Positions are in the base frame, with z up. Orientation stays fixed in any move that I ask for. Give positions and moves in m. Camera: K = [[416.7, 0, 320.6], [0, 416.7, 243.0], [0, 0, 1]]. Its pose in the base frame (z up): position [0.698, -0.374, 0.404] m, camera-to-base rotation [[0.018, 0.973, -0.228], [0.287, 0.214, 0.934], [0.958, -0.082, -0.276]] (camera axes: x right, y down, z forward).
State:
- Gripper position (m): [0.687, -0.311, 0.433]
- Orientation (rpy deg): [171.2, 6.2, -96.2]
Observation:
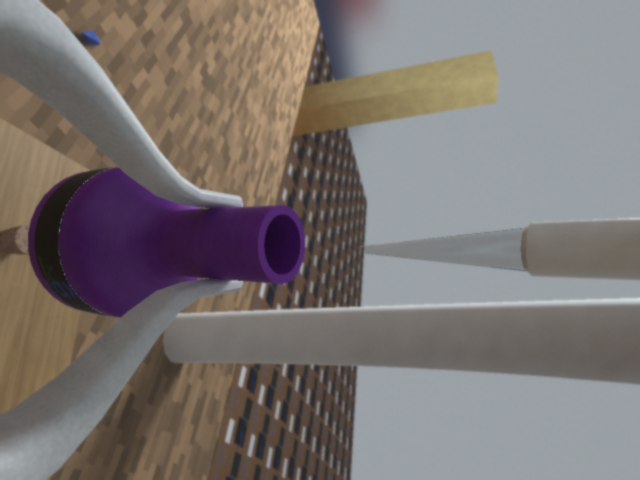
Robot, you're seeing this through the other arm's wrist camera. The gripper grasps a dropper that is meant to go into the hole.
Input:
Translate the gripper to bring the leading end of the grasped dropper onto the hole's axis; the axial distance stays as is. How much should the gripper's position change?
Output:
[0.000, -0.002, 0.000]
